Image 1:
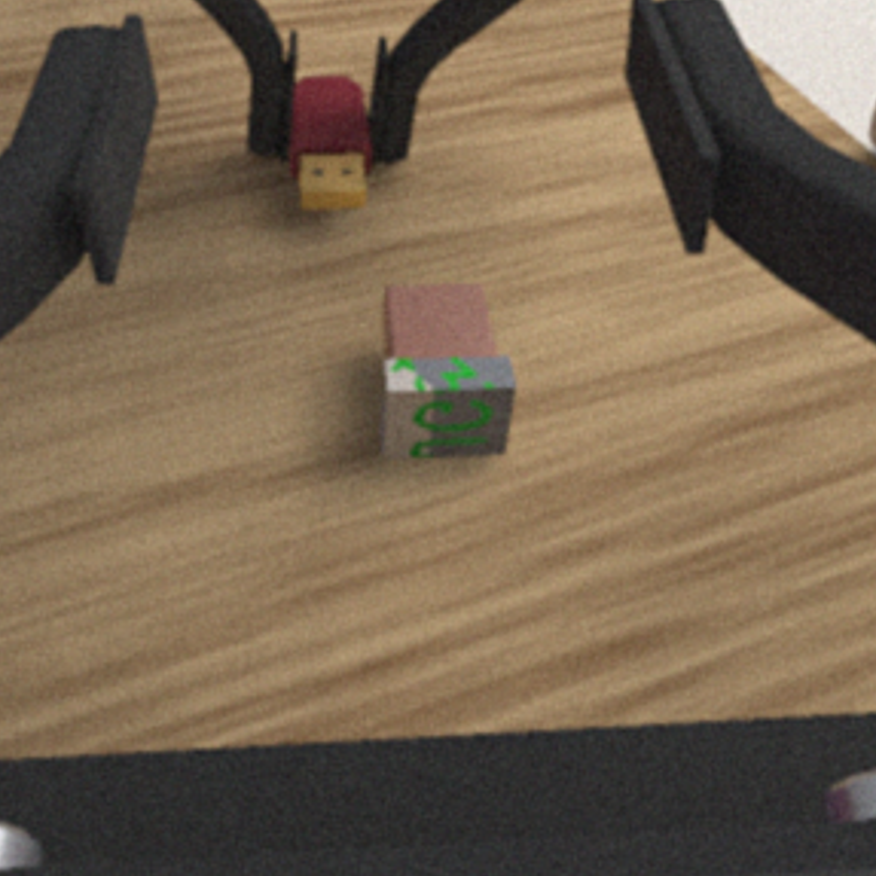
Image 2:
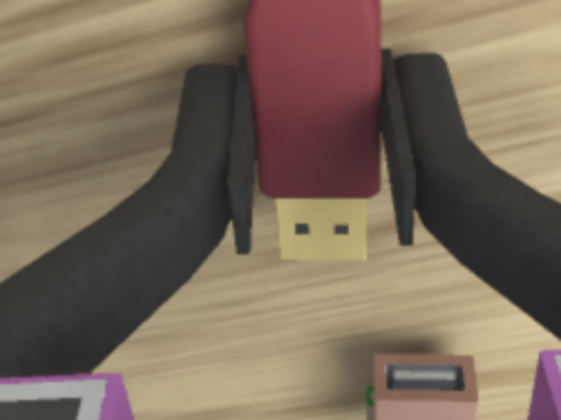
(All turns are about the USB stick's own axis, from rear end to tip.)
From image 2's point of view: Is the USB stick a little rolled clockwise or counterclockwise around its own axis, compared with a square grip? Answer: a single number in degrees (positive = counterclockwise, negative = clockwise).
-5
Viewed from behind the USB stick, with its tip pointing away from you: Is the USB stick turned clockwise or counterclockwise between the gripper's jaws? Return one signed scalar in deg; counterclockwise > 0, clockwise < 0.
-5
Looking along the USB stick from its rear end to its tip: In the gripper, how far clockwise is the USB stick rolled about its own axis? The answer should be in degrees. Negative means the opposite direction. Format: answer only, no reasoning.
5
